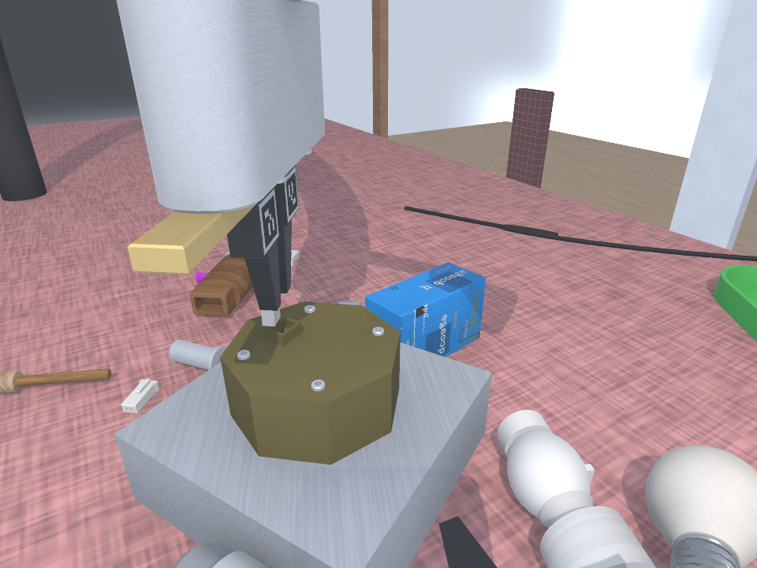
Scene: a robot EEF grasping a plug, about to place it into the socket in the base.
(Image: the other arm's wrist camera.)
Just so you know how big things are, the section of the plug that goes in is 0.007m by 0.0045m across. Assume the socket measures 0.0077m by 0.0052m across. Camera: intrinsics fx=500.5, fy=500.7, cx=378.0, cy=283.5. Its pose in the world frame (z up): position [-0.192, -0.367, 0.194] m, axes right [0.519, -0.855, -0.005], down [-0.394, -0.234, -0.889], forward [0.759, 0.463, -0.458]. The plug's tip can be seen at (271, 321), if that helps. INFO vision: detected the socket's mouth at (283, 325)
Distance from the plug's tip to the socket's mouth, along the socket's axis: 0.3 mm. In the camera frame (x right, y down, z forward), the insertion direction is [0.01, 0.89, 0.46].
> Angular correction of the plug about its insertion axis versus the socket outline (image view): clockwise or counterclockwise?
clockwise

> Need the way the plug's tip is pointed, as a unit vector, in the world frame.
[-0.05, 0.00, -1.00]

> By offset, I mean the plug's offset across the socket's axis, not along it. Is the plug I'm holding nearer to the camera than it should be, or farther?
It's farther than it should be.

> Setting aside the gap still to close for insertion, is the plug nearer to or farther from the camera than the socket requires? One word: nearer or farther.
farther

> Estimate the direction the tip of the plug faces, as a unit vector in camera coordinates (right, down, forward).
[-0.02, 0.91, 0.42]

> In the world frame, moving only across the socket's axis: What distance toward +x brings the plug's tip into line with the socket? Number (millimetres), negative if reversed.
+0.6

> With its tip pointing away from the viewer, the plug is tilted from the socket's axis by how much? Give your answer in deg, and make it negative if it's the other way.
-2

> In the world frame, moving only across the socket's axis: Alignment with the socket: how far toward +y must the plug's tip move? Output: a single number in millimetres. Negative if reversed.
-5.0

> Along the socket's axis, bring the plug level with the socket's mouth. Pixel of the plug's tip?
(271, 322)

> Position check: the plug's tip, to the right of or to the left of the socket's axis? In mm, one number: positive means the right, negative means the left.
-4.0

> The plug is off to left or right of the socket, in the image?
Left
